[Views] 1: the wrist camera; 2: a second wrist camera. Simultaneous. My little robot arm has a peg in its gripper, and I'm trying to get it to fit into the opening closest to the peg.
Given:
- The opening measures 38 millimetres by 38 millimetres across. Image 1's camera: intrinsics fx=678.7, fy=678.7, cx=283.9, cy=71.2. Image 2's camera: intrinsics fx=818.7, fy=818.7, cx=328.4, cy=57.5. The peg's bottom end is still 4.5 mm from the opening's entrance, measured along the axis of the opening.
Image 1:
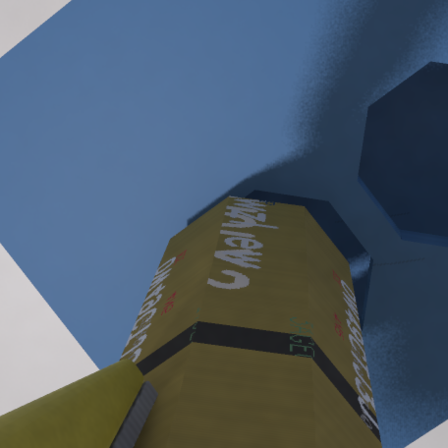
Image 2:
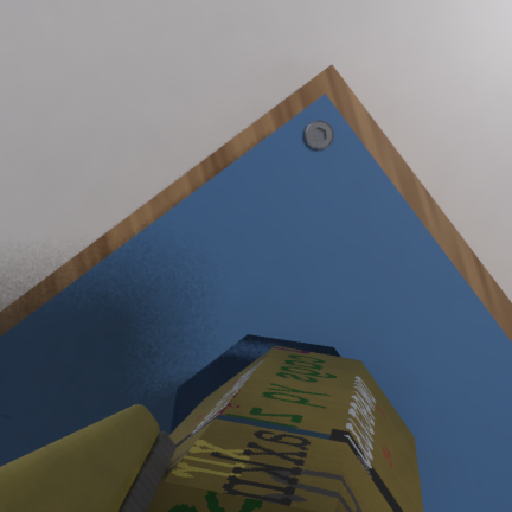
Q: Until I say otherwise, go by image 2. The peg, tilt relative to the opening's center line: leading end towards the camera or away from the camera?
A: away

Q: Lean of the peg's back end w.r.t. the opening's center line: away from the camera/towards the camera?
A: towards

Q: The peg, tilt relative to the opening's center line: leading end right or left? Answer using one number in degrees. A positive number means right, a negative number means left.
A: +4.5

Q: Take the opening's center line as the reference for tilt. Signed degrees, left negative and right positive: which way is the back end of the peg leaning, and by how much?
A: -4.5°

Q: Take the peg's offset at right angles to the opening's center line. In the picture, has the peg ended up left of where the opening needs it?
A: No

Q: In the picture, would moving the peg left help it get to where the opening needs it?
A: Yes

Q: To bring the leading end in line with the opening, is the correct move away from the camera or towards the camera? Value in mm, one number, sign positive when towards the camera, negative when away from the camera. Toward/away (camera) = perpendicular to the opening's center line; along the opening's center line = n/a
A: 0
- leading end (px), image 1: (254, 285)
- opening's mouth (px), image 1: (279, 281)
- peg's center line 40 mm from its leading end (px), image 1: (240, 415)
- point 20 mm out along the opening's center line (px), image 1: (270, 324)
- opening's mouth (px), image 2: (275, 449)
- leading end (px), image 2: (301, 464)
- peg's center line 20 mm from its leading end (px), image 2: (287, 505)
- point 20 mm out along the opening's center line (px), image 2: (266, 498)
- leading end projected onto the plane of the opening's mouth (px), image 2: (302, 454)
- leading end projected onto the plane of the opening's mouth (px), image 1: (257, 276)

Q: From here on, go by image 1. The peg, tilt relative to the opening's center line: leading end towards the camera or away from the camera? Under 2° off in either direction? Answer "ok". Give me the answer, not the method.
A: towards

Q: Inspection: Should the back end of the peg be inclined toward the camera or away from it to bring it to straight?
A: The back end should be inclined 3.7° toward the camera.

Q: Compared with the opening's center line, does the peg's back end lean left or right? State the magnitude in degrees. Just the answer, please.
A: right, 4.9°

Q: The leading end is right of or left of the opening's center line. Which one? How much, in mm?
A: left, 5 mm
